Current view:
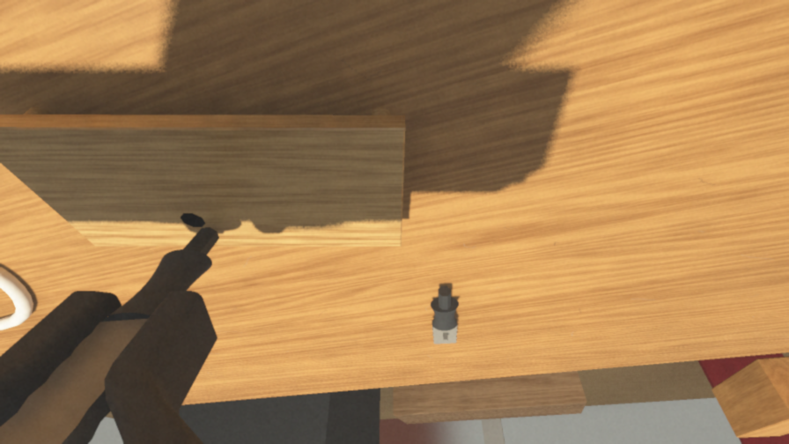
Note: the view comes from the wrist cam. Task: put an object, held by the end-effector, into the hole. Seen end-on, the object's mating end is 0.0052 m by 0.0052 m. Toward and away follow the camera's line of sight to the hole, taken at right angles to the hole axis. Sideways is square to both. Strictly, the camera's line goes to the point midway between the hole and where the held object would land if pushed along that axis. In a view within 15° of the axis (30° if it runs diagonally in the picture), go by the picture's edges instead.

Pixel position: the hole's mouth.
(192, 220)
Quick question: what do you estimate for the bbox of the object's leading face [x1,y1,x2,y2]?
[199, 226, 219, 242]
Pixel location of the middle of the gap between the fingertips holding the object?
(153, 310)
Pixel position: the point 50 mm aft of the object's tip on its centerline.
(65, 410)
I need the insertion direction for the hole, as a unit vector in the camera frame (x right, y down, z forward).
[0.00, -0.78, 0.63]
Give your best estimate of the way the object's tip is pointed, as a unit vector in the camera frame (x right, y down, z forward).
[0.00, -0.51, 0.86]
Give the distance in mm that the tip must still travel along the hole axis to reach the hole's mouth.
2.5 mm
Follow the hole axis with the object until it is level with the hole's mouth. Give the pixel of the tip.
(212, 227)
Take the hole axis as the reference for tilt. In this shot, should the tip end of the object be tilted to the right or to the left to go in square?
It should be tilted to the left.
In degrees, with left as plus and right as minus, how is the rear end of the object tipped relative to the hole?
+11°
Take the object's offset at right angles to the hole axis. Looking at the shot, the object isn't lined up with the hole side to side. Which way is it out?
Right
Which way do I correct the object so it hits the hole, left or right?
left
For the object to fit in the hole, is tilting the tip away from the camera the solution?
No
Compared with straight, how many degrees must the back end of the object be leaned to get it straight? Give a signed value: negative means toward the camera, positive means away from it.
+17°
